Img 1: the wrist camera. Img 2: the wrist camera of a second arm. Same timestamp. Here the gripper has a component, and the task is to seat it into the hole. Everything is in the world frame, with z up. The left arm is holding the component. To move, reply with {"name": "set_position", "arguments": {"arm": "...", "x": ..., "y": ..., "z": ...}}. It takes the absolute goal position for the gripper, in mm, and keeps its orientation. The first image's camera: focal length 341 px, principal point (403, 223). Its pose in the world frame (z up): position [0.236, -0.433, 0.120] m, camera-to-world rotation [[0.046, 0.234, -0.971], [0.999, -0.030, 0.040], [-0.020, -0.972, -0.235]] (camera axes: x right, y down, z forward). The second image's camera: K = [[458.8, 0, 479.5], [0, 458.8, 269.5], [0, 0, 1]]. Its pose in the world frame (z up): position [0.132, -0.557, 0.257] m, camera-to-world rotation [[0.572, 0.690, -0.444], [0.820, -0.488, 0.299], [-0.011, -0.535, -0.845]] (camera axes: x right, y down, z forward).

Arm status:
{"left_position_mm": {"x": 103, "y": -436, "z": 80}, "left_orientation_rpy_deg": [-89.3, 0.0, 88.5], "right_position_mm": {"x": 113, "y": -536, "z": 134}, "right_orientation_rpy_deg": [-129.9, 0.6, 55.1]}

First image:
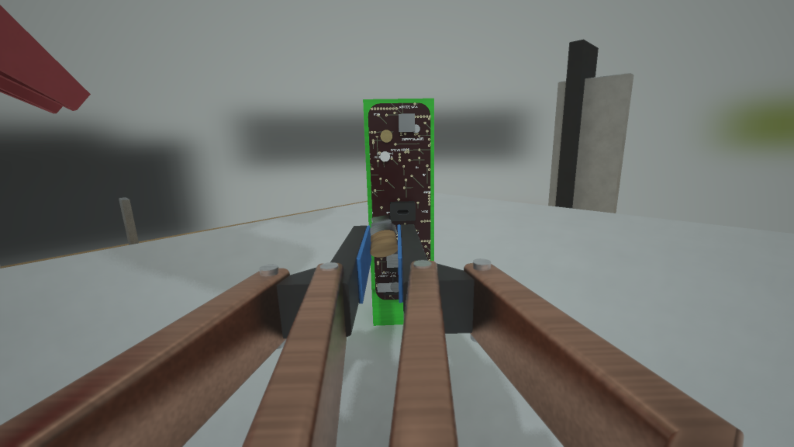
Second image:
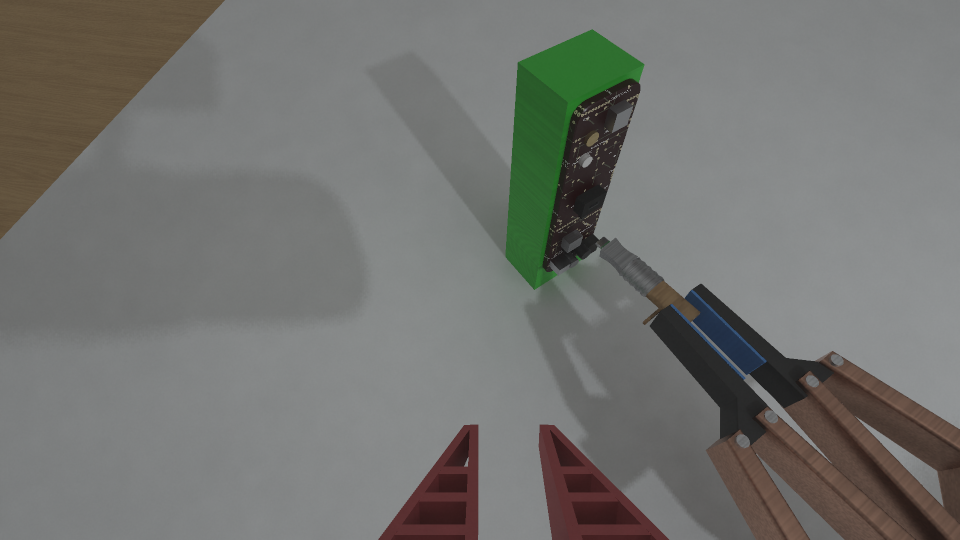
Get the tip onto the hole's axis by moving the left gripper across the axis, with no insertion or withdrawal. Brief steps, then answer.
Now at {"x": 103, "y": -436, "z": 80}
Move by {"x": 0, "y": 12, "z": 1}
x: 103 + 0 = 103
y: -436 + 12 = -424
z: 80 + 1 = 81
Answer: {"name": "set_position", "arguments": {"arm": "left", "x": 103, "y": -424, "z": 81}}
